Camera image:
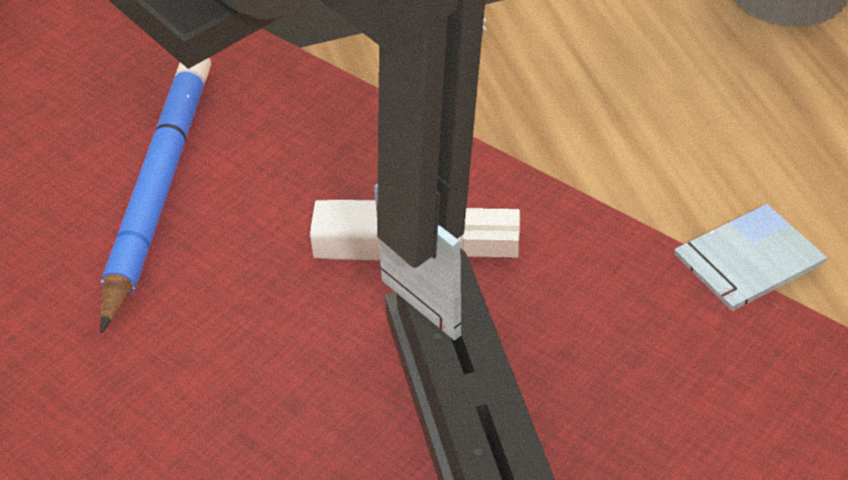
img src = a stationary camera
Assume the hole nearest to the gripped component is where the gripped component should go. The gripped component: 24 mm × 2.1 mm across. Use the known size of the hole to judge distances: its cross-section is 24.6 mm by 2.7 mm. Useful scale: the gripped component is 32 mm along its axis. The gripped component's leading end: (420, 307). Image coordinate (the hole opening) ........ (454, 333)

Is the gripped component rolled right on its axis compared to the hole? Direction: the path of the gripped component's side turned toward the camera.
Yes
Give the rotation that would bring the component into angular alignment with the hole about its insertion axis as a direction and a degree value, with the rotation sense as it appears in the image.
clockwise 28 deg
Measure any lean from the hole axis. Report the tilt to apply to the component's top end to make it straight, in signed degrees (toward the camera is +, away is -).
-3°
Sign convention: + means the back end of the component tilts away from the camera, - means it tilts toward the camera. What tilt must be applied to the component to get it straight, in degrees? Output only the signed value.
+3
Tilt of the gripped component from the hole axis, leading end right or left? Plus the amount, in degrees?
0 deg
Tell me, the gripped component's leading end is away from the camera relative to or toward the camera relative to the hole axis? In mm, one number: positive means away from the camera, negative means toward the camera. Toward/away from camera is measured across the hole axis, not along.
-2
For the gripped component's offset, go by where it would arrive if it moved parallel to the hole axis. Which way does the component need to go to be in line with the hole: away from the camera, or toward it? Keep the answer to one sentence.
It needs to go away from the camera.
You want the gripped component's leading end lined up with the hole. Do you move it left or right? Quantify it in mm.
8 mm right
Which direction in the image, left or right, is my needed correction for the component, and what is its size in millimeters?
Right, 8 mm
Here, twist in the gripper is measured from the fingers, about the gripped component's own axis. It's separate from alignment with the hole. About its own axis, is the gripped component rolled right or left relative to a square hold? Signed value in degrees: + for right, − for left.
0
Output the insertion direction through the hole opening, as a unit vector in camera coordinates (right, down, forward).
[0.04, 0.69, 0.72]
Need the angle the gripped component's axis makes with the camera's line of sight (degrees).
38
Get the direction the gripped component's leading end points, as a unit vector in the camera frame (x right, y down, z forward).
[0.04, 0.65, 0.75]
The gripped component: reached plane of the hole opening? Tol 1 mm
No
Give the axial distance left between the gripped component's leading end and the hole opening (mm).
12
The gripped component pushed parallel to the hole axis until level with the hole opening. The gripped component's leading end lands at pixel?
(422, 341)
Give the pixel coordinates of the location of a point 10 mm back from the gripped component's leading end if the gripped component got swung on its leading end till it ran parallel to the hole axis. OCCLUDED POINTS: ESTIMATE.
(419, 278)
